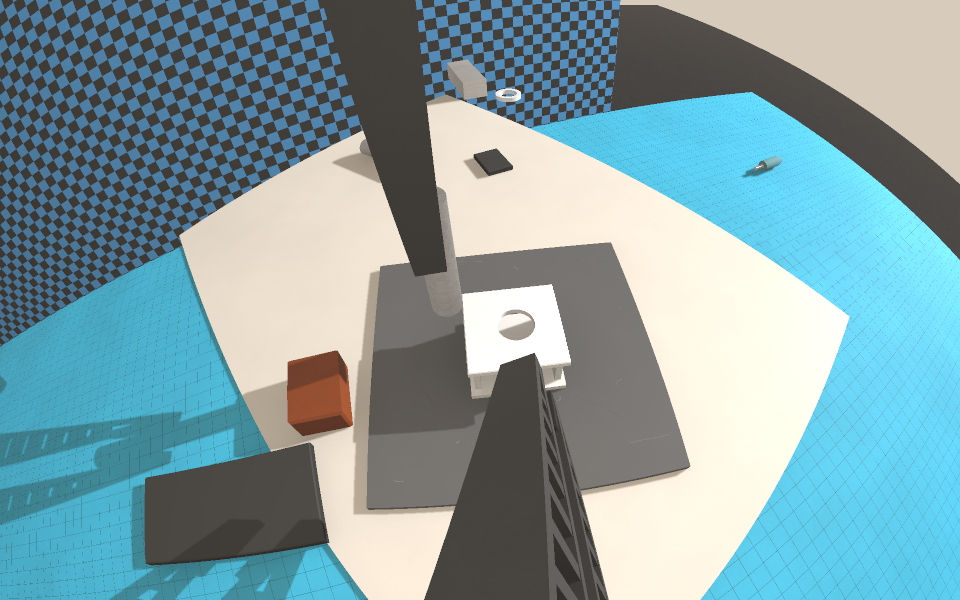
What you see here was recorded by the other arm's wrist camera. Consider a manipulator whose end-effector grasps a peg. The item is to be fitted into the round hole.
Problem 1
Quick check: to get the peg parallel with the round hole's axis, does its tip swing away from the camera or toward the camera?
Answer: toward
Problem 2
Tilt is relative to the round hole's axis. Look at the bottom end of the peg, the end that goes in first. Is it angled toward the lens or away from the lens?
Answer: away
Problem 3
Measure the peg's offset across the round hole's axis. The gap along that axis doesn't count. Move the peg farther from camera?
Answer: No
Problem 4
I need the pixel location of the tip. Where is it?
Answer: [447, 303]
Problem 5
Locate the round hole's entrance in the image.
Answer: [516, 324]
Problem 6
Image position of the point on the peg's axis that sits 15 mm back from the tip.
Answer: [443, 283]
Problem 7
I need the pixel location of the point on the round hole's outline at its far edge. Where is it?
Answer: [513, 309]
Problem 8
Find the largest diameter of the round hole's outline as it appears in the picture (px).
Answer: 38 px
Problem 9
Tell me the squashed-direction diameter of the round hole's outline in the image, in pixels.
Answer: 31 px
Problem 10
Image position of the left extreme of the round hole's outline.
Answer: [496, 326]
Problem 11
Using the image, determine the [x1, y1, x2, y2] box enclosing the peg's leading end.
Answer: [432, 291, 462, 316]
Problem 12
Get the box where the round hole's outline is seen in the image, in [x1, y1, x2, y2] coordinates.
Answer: [496, 309, 535, 340]
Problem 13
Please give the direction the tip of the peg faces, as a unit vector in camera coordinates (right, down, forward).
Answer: [0.06, 0.59, 0.81]
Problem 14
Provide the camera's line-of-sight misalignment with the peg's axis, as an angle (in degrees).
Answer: 36.5°
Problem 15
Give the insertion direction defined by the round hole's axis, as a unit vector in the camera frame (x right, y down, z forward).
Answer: [0.06, 0.63, 0.77]
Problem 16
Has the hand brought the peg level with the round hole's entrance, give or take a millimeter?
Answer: no
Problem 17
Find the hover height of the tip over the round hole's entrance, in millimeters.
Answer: 4.9 mm
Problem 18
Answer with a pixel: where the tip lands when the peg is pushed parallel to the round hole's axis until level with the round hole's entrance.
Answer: [448, 310]
